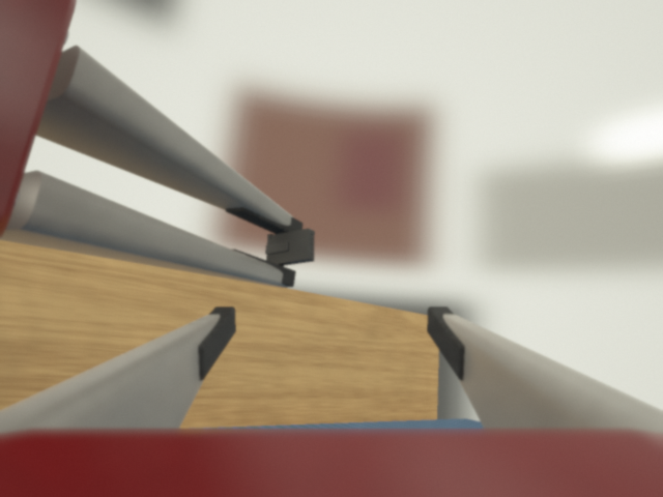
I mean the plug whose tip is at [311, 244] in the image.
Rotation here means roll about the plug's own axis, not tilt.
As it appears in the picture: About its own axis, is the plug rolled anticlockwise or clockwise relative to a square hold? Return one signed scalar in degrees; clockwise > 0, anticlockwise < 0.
-2
